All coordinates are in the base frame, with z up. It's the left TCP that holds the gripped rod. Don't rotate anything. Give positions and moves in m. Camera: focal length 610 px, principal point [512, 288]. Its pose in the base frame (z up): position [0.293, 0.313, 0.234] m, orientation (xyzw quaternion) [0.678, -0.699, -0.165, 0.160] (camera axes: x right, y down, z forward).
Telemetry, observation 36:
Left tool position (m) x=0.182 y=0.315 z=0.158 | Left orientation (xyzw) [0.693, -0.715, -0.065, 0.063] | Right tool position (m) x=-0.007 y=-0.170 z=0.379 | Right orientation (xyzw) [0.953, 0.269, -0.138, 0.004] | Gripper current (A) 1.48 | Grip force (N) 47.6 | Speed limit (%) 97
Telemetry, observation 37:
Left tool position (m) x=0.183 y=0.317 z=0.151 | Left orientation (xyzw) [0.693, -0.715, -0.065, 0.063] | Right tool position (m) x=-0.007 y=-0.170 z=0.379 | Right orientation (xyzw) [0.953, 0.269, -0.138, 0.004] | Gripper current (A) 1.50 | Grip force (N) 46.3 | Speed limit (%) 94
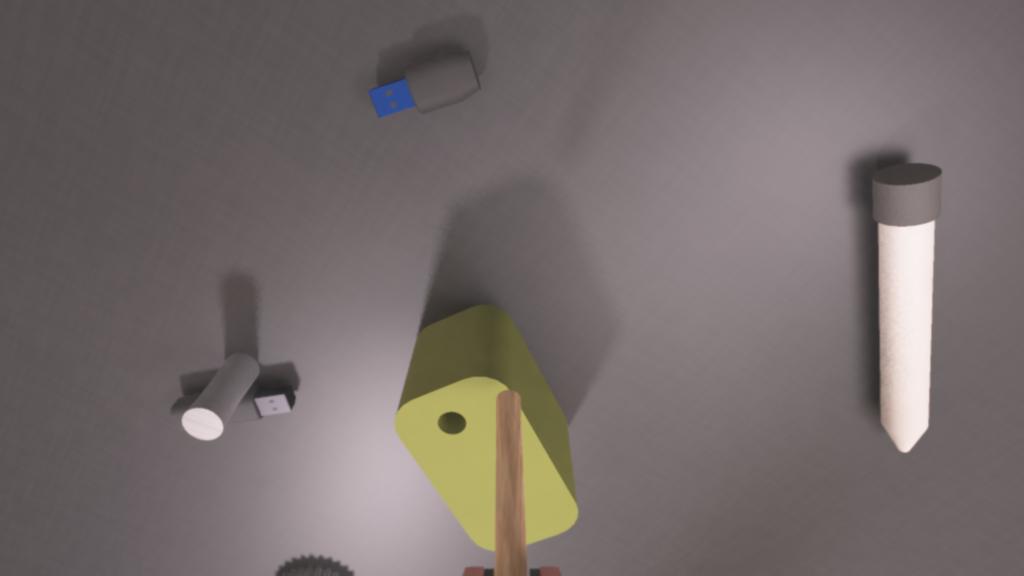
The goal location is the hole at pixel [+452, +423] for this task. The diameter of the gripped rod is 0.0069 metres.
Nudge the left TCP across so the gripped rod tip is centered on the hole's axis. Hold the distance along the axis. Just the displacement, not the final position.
x=-0.015 y=0.018 z=0.000

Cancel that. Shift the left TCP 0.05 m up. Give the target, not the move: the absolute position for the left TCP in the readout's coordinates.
x=0.183 y=0.317 z=0.201
